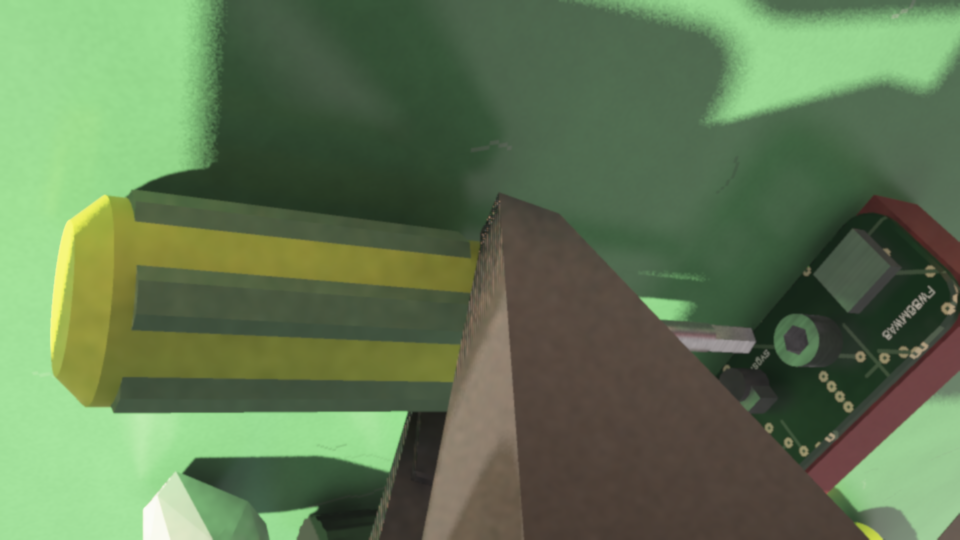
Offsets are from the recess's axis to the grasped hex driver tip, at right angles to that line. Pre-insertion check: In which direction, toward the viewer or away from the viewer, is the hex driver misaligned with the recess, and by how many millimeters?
Away from the viewer, 0.7 mm

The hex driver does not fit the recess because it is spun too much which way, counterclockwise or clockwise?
counterclockwise

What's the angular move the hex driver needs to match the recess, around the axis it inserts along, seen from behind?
9 degrees clockwise
